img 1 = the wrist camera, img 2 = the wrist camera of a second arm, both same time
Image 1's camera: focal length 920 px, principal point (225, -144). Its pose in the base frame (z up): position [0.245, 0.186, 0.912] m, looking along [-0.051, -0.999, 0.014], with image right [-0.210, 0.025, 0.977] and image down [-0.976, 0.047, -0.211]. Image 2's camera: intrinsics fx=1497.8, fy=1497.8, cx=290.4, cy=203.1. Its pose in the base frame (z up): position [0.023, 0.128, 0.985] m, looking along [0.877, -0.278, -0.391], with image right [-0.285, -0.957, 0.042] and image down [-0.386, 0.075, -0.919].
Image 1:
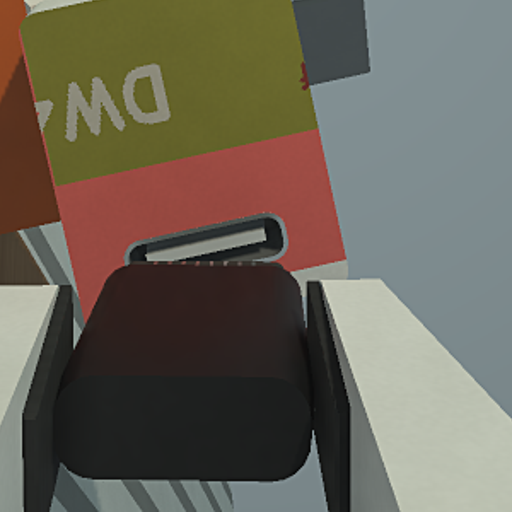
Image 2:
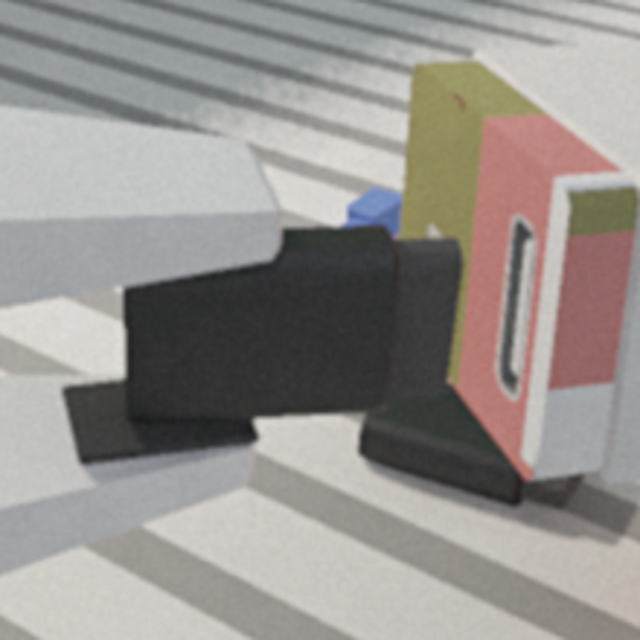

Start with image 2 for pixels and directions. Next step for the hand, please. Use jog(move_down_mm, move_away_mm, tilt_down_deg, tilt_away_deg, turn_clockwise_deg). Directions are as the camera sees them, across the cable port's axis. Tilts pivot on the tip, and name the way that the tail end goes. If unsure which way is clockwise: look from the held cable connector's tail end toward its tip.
jog(-0.2, -0.1, 3, -9, -12)
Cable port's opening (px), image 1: (206, 250)
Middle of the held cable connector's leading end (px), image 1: (205, 281)
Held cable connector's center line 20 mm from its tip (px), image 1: (195, 338)
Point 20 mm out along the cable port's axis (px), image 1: (207, 322)
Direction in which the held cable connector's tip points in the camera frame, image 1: [0.03, 0.11, 0.99]
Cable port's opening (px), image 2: (516, 308)
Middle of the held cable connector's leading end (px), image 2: (450, 317)
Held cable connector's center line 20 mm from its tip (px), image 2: (294, 324)
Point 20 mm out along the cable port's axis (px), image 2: (369, 324)
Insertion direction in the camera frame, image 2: [0.96, -0.08, 0.28]
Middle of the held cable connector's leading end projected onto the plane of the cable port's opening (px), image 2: (516, 310)
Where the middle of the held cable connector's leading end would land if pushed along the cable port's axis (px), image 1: (205, 251)
